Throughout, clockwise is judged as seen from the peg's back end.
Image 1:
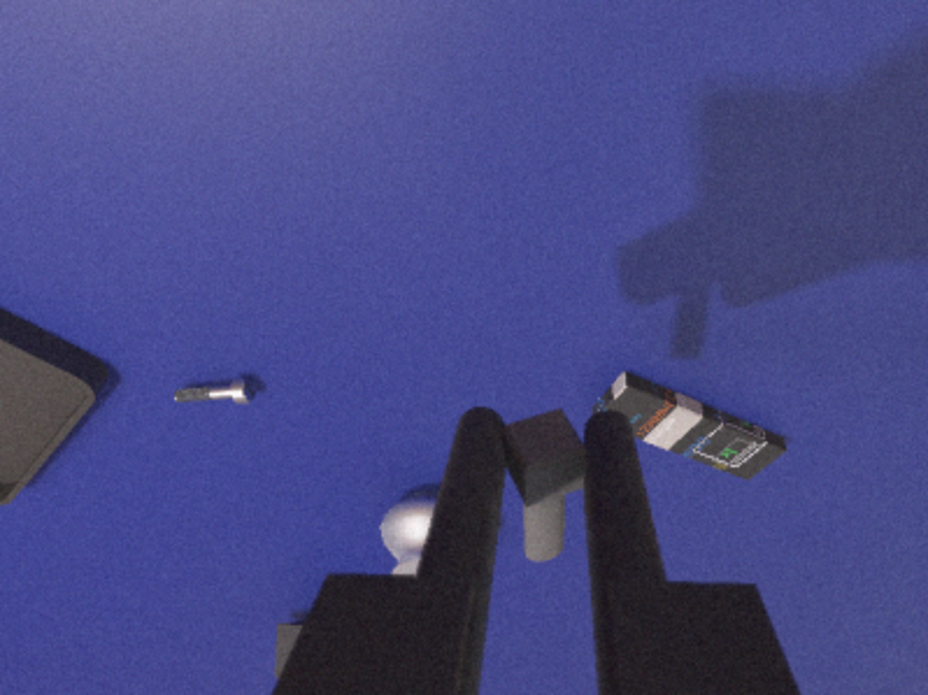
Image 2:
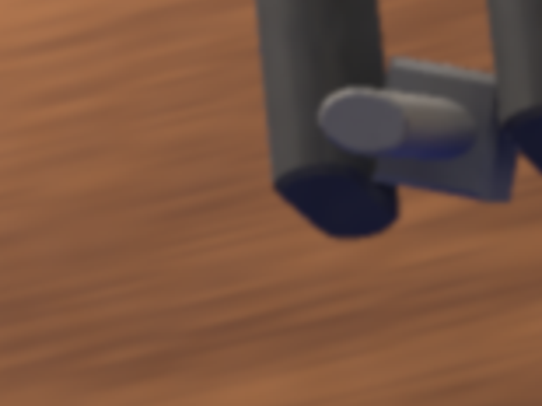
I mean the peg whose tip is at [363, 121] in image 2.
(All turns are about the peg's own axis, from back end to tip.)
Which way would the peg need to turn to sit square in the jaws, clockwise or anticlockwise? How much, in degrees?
24° clockwise
